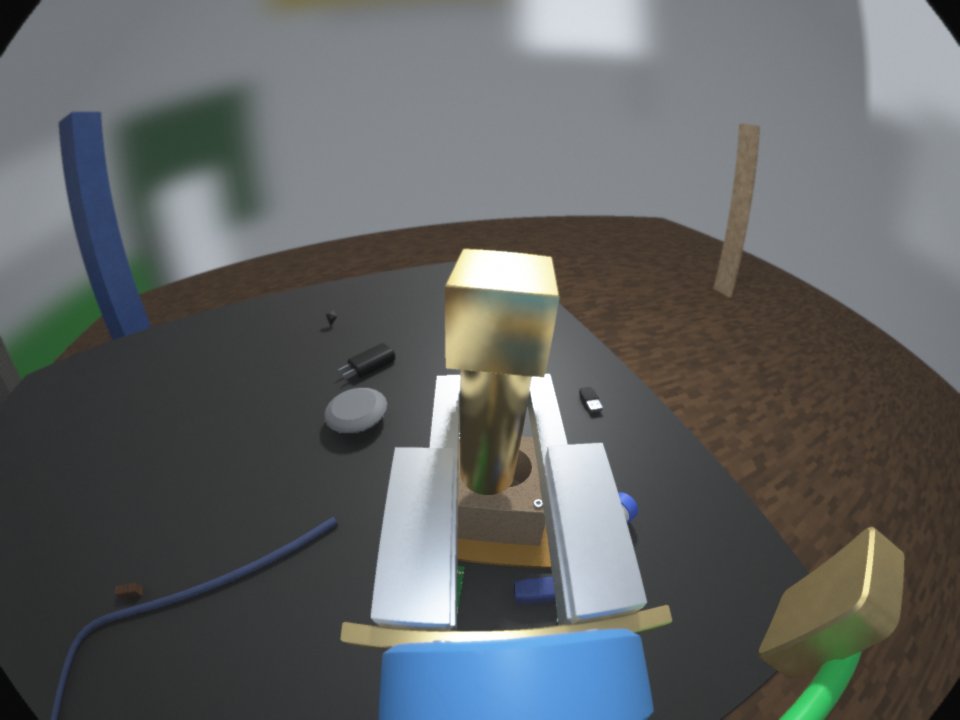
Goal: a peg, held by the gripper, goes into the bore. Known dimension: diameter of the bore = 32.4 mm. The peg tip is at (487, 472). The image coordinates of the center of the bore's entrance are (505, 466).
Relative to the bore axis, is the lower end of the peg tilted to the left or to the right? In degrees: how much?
Left, 4 deg
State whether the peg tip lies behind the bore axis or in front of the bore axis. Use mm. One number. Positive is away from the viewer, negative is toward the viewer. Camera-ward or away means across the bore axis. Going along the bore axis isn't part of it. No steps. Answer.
-15.5
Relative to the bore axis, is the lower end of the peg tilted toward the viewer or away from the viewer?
Away
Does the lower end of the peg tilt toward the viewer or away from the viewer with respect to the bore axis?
Away
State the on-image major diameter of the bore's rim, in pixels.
53 px
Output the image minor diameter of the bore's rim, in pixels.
40 px
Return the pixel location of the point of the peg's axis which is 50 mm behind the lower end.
(493, 408)
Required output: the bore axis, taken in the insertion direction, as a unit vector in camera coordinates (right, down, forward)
[0.02, 0.83, 0.56]
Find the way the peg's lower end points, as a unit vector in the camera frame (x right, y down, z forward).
[-0.05, 0.80, 0.60]
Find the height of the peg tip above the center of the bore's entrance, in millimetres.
13.7 mm
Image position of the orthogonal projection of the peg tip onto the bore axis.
(505, 451)
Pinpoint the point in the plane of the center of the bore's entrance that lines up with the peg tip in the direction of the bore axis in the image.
(487, 486)
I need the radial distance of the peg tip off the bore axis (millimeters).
18.7 mm
